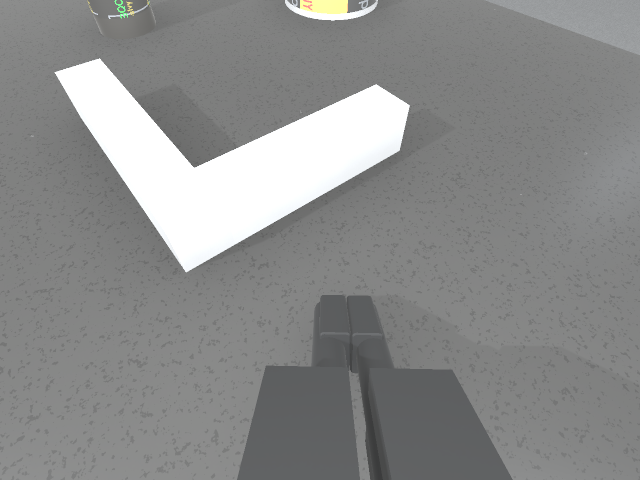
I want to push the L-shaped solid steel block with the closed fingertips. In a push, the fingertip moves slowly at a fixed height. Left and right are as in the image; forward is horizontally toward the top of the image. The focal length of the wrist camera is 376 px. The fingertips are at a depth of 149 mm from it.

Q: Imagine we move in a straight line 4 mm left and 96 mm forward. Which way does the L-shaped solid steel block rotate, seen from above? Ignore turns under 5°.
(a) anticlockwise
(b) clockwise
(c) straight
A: a

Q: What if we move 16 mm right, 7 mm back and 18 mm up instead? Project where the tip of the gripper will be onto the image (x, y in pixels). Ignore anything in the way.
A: (396, 307)

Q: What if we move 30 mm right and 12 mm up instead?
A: (428, 298)
